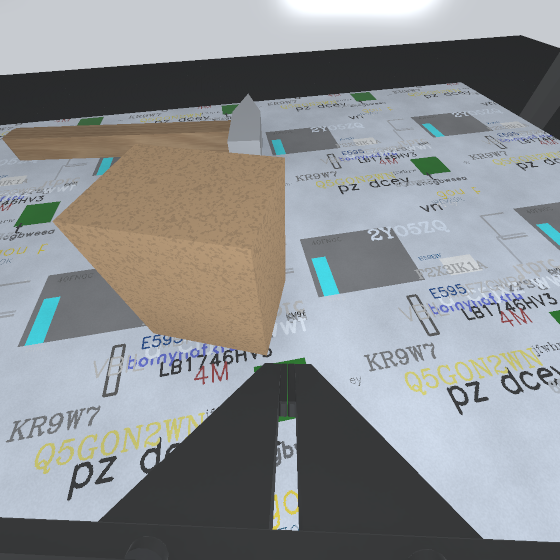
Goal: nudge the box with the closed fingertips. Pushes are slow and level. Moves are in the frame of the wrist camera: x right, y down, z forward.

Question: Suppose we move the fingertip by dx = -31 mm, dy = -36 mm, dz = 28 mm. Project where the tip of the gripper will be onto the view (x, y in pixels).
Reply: (220, 274)

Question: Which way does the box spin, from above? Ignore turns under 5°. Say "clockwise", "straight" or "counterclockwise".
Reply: counterclockwise

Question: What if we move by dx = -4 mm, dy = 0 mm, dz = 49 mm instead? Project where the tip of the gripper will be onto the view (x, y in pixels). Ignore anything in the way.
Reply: (278, 339)

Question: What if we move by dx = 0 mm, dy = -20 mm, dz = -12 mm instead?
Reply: (289, 321)
